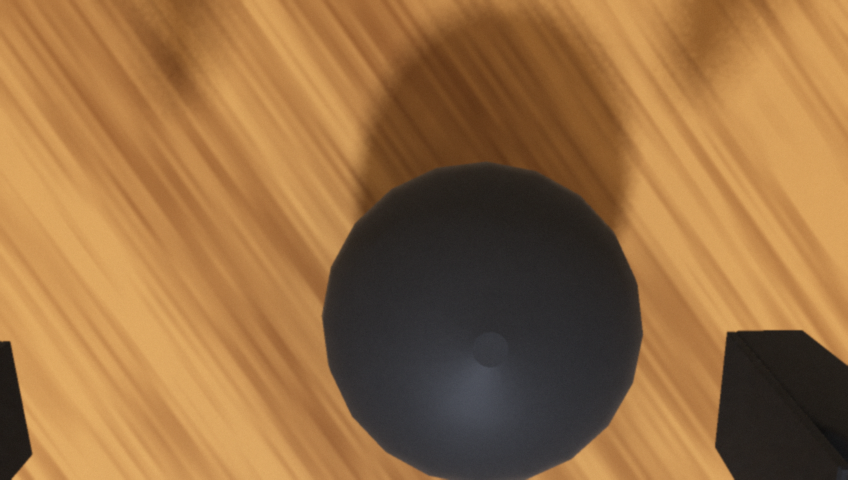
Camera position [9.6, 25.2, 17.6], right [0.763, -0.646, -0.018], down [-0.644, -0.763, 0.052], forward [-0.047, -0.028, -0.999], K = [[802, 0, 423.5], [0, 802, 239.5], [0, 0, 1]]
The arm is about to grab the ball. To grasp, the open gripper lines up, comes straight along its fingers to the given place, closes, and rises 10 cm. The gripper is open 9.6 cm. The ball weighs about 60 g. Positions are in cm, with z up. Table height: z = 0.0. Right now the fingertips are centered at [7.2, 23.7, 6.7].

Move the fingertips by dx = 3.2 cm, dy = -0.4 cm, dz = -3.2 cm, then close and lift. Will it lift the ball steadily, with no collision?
Yes.
